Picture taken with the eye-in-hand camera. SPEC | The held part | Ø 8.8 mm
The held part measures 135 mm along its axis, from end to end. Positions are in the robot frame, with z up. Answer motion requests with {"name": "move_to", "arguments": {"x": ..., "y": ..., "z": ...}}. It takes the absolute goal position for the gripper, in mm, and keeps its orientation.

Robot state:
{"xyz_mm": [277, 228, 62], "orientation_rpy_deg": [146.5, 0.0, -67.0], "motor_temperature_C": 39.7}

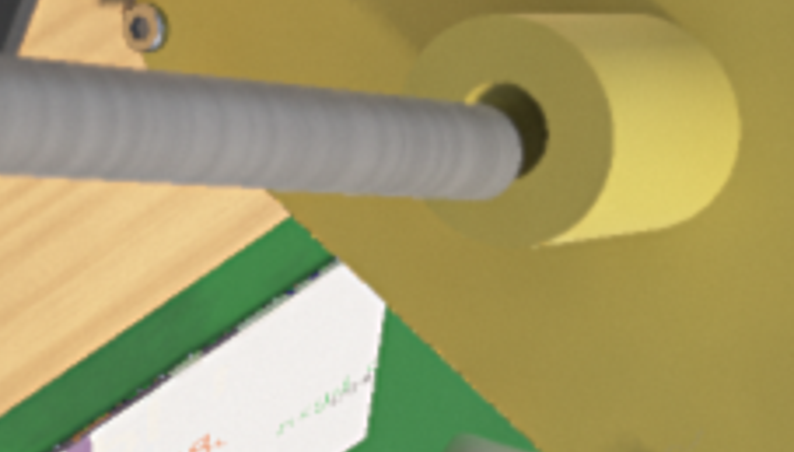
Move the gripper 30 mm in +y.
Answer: {"name": "move_to", "arguments": {"x": 277, "y": 258, "z": 62}}
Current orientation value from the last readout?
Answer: [146.5, 0.0, -67.0]
